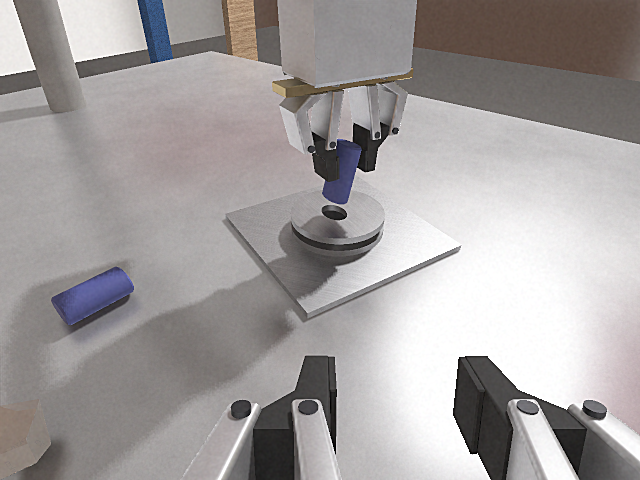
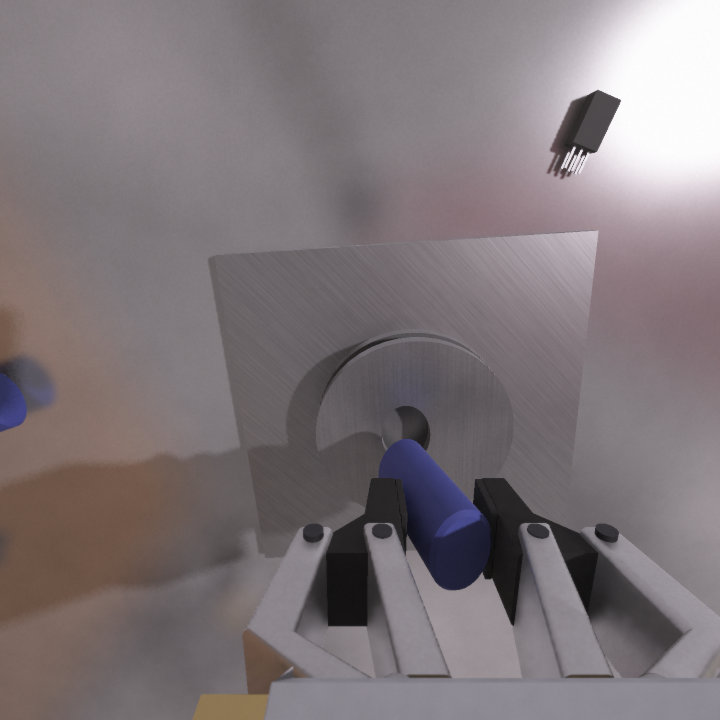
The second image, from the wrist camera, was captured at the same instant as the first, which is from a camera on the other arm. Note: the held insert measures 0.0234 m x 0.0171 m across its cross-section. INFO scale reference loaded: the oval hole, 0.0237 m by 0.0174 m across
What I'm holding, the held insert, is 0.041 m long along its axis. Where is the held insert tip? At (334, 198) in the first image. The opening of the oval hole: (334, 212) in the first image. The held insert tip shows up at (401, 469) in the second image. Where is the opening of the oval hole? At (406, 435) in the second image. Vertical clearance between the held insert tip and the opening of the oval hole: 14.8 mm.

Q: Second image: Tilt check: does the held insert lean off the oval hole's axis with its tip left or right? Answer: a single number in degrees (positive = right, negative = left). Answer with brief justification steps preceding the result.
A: Tip at (401, 469)
30 mm back along its center line: (443, 526)
If it were straight, that would be at (412, 534)
The difference has a component of 31.4 px right
At about 3.79 px/mm, that's 31.4 / 3.79 = 8.3 mm
Its back end leans asin(8.3 / 30) = 16° that way, so its tip points left
Answer: -16

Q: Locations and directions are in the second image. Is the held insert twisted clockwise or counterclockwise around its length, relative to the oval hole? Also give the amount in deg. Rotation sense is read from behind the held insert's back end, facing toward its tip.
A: 4° clockwise

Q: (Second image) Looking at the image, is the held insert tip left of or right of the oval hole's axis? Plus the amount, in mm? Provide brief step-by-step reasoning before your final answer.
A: Tip at (401, 469), oval hole at (406, 435)
Gap along the axis ≈ 14.8 mm
Pushed straight in, it lands at (398, 446)
Its miss has a component of 10.0 px left
Scale that way ≈ 2.78 px/mm
Offset = 10.0 / 2.78 = 3.6 mm
Answer: 3.6 mm left

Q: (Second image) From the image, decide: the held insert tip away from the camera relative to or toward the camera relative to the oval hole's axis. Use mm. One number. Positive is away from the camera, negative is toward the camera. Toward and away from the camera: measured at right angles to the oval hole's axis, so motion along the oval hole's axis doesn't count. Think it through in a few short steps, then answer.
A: The second image: tip at (401, 469), oval hole at (406, 435)
The first image: tip at (334, 198), oval hole at (334, 212)
Let g be the gap along the axis, d the offset away from the second image's camera, and s the offset to the right in the second image
s ≈ -3.6 mm
In the second image it looks 10.5 mm out along the axis: 0.49 g + 0.87 d + 0.02 s = 10.5
In the first image it looks 9.8 mm out along the axis: 0.85 g - 0.39 d + 0.35 s = 9.8
Solving: g = 14.8 mm, d = 3.8 mm
Answer: 3.8

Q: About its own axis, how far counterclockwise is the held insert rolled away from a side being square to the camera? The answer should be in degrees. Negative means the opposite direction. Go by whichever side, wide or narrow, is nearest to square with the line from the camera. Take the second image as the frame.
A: -33
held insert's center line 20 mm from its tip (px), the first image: (341, 172)
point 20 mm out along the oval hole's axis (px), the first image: (334, 188)
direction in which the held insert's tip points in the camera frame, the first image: [-0.22, 0.88, 0.42]
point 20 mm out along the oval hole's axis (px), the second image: (412, 466)
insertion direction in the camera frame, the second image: [0.00, -0.33, 0.95]
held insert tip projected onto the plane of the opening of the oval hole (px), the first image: (333, 216)

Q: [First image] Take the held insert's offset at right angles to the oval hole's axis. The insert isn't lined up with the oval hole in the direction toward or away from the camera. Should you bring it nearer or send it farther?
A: Farther

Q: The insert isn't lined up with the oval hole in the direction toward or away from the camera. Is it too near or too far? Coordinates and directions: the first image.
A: Too near
